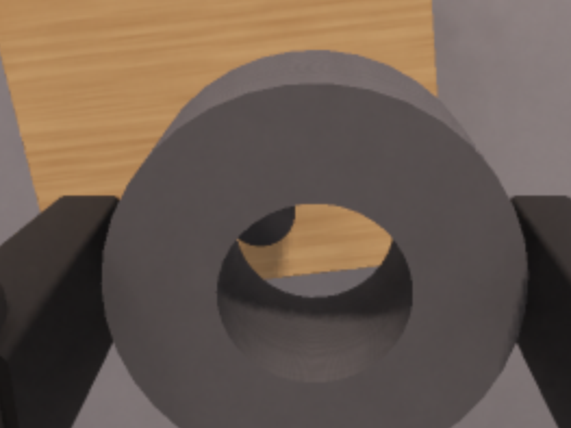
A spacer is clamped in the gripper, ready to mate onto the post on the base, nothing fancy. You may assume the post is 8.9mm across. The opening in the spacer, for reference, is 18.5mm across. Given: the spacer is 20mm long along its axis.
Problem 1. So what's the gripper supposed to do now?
Move the spacer 6.7 mm to the left. Then guide it straight on.
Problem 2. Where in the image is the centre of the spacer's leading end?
(314, 225)
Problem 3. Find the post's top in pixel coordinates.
(259, 213)
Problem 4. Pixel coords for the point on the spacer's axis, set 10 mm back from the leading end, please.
(314, 257)
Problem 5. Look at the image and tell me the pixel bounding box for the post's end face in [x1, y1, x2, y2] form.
[223, 178, 295, 246]
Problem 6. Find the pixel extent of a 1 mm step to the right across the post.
8.1
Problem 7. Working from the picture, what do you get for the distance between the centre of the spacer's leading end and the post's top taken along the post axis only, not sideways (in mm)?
6.4
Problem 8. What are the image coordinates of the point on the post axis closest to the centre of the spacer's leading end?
(257, 230)
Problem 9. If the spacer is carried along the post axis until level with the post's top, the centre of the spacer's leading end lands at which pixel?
(313, 208)
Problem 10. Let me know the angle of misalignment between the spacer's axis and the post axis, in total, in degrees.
1
